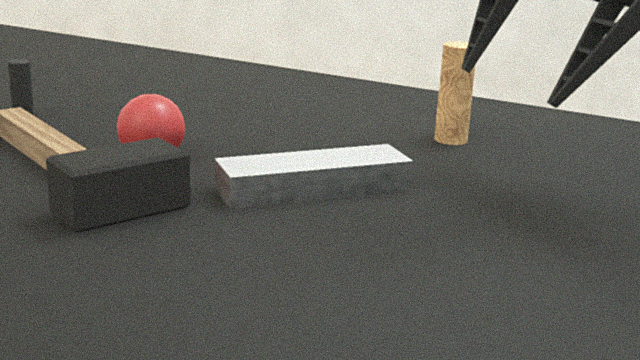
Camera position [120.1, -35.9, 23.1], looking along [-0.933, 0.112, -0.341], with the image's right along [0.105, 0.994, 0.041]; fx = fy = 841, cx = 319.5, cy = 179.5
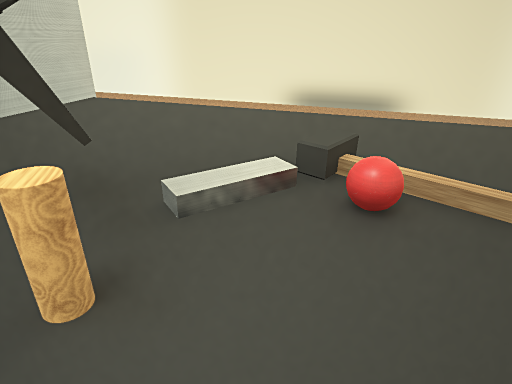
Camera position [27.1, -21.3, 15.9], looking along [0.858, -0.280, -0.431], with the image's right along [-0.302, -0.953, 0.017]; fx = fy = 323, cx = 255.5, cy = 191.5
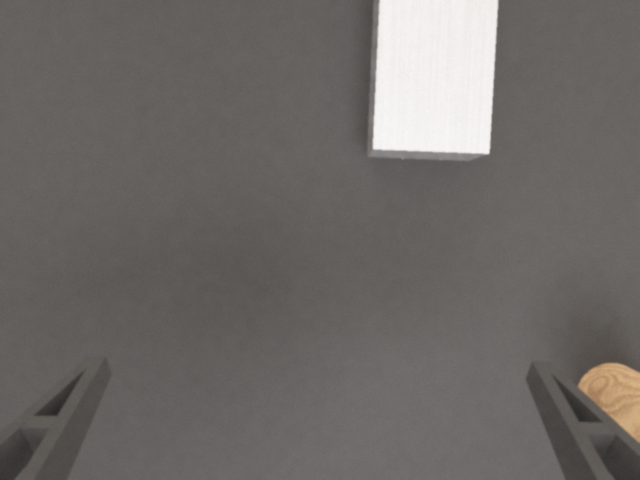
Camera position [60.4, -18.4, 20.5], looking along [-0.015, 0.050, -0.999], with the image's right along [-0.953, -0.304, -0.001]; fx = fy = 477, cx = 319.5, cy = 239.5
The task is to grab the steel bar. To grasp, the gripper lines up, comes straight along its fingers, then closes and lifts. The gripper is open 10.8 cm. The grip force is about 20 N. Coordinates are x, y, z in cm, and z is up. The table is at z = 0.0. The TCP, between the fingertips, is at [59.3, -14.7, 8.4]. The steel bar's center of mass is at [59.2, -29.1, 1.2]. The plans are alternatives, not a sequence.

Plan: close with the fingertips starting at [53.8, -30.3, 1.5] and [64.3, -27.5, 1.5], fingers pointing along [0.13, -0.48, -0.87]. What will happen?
It's held firmly, and lifts cleanly.

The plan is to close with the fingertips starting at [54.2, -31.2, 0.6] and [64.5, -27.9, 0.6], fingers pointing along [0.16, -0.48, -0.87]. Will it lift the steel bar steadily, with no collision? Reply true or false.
true

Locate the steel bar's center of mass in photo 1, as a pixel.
[314, 174]

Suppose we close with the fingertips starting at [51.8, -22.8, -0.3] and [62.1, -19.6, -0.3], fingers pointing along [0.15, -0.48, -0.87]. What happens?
A finger hits the table on the way in.

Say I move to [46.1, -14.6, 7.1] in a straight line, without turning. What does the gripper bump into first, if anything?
The cylinder

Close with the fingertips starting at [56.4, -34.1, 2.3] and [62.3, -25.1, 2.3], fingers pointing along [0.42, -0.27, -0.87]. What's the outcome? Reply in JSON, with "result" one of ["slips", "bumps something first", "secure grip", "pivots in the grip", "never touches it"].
{"result": "slips"}
